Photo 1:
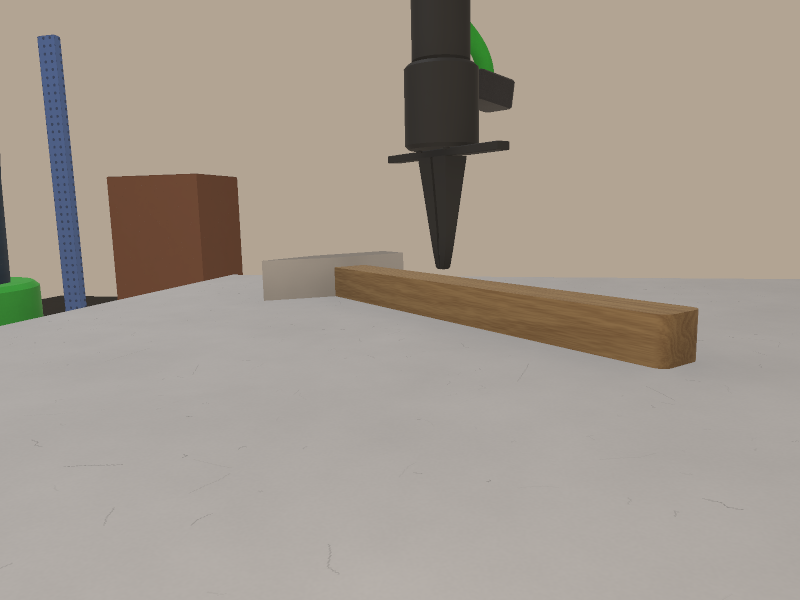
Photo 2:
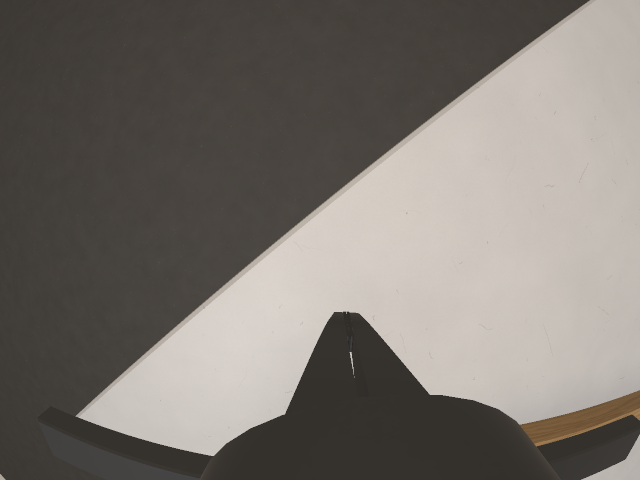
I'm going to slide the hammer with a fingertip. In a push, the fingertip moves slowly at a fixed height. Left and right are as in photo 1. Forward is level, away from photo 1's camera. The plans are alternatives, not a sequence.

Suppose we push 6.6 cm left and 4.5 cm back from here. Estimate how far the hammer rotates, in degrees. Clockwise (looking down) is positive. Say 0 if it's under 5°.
-9

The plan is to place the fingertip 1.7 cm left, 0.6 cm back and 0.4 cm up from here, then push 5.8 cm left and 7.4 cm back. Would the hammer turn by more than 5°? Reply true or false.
false

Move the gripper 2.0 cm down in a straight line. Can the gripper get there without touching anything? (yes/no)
no

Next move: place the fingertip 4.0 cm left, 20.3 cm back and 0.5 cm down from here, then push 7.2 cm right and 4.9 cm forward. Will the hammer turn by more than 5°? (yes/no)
yes

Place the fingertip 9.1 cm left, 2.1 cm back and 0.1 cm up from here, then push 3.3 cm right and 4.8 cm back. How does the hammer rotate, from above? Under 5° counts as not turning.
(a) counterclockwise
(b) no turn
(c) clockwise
b

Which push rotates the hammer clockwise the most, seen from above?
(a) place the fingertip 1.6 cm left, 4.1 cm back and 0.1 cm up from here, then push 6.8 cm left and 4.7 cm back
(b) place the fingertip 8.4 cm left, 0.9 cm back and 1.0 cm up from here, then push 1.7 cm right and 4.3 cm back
(a)

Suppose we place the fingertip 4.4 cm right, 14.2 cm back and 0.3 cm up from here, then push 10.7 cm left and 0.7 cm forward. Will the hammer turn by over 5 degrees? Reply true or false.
true

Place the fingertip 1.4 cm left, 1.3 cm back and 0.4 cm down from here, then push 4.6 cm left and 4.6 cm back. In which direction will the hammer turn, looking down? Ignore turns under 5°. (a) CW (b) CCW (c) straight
c

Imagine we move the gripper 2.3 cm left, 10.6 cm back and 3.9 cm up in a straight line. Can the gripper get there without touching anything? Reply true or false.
true

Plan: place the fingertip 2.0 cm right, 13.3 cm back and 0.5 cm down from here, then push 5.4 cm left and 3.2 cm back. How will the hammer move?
It slides, and turns clockwise by about 25° (seen from above).

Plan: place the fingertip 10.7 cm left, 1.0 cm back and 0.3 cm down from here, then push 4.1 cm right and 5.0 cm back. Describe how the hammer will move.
It slides along with almost no turn.

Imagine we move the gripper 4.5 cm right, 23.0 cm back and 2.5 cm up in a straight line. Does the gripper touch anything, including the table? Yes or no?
No
